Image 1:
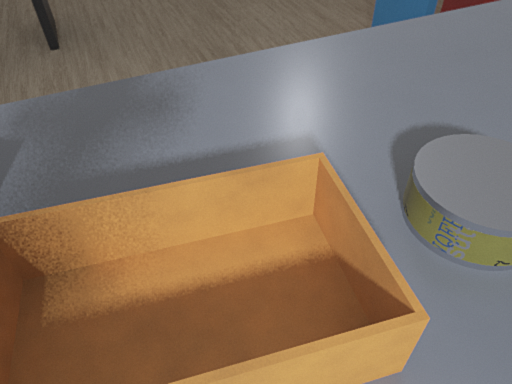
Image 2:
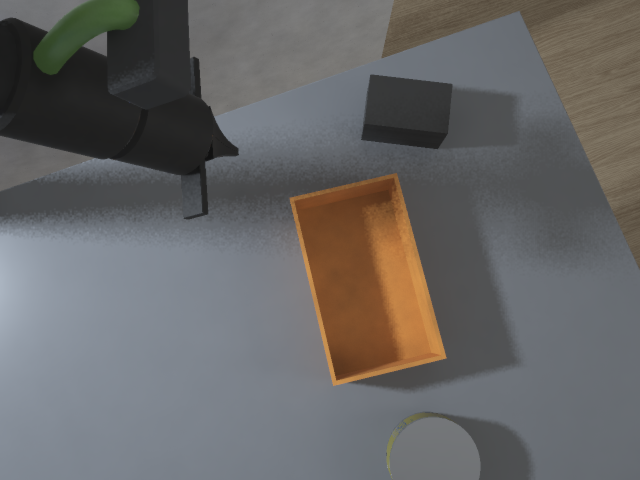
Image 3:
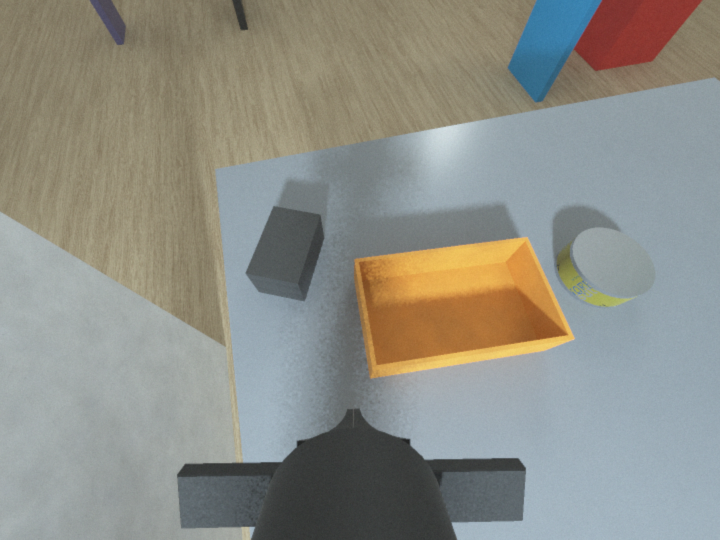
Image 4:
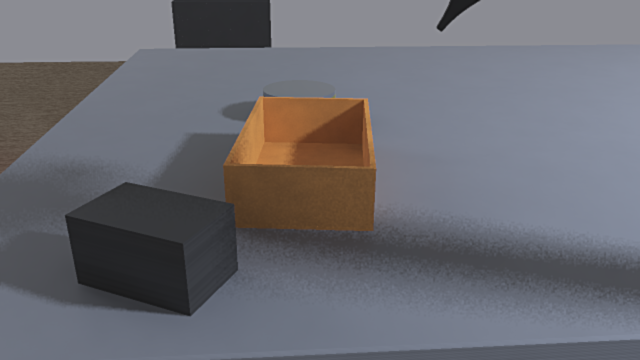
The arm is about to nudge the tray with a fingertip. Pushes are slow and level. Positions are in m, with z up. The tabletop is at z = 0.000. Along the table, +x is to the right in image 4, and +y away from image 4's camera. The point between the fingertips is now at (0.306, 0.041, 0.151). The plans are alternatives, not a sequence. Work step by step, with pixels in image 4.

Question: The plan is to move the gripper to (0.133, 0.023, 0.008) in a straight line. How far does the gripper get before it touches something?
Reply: Path of the gripper's tip: (438, 29) to (168, 249)
Height above the table: 0.151 m to 0.008 m
After 0.191 m, a finger hits the block at (207, 198).
Answer: About 0.191 m

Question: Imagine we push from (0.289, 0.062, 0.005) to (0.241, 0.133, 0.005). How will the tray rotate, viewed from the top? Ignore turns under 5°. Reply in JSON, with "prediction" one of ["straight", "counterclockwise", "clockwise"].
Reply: Center of mass: (307, 161)
Path: (393, 226) to (327, 186)
The line of the push goes through the center of mass.
The fingertip meets that side 54° from head-on, so it slides along it, and the force ends up left of the center of mass.
That turns it clockwise.
Answer: {"prediction": "clockwise"}

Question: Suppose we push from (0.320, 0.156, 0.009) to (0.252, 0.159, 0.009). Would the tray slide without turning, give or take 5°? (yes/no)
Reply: Center of mass: (307, 161)
Path: (416, 172) to (339, 170)
Looking along the push, its line passes 0.001 m right of the center of mass.
That leaves almost no lever to turn it.
Answer: yes
